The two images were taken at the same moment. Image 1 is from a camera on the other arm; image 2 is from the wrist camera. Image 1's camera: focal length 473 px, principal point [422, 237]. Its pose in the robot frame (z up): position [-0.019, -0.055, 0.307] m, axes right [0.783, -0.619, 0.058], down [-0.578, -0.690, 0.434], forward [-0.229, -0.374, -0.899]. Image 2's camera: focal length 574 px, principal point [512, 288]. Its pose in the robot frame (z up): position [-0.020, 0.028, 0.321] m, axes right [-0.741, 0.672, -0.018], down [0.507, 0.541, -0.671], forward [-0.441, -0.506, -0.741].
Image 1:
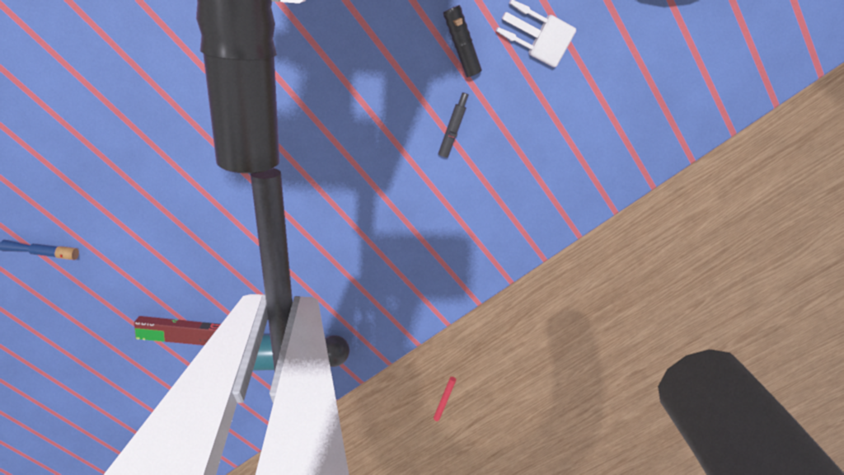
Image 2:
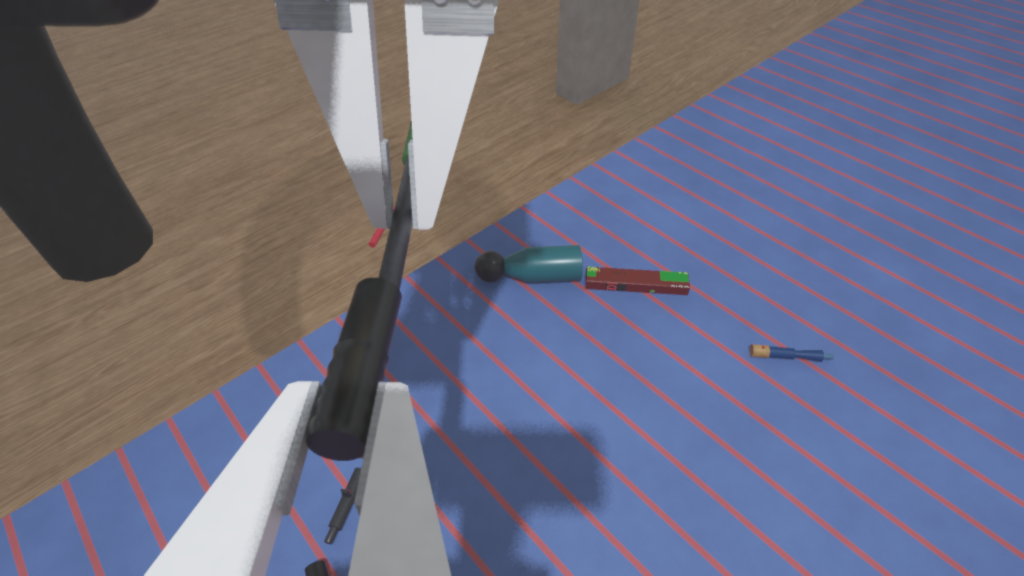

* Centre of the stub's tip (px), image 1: [265, 173]
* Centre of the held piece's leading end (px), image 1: [248, 162]
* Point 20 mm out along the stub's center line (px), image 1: [254, 66]
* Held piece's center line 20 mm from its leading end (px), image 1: [238, 41]
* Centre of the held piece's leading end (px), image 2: [378, 293]
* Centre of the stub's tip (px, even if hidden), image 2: [385, 301]
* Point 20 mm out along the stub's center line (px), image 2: [371, 367]
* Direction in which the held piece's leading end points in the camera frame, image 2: [0.03, -0.69, 0.72]
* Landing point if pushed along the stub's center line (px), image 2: [382, 278]
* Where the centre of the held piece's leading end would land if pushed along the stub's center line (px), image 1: [251, 189]
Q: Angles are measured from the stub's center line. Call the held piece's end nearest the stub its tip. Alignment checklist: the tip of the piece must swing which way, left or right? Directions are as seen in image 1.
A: right
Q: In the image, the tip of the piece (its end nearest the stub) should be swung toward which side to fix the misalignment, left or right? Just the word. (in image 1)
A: right
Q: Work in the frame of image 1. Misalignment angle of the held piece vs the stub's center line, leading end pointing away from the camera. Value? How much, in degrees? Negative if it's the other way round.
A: 0.7
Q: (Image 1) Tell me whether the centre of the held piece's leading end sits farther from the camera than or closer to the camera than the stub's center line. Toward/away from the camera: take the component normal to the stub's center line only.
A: Closer
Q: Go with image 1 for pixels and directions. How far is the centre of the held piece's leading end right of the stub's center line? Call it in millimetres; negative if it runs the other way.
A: -3
